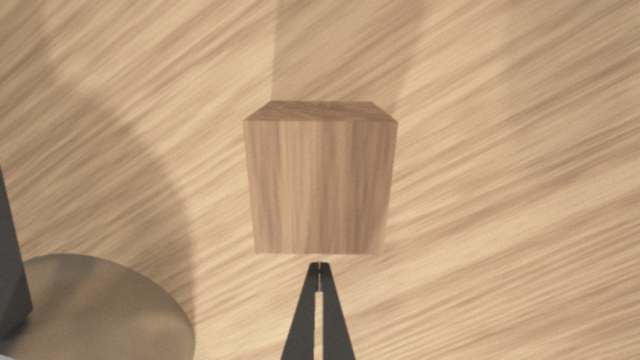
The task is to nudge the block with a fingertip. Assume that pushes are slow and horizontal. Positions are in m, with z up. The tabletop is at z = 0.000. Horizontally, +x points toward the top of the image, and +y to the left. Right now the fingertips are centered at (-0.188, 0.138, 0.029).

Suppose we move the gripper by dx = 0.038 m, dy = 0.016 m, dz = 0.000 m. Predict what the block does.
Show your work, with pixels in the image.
The push goes from (319, 265) to (280, 193).
In the image, it goes mostly up.
The center of mass is at (320, 168).
The push's line passes left of the center of mass.
Pushing up, left of the center of mass, turns it clockwise.
Answer: It slides, and turns clockwise by about 20° (seen from above).
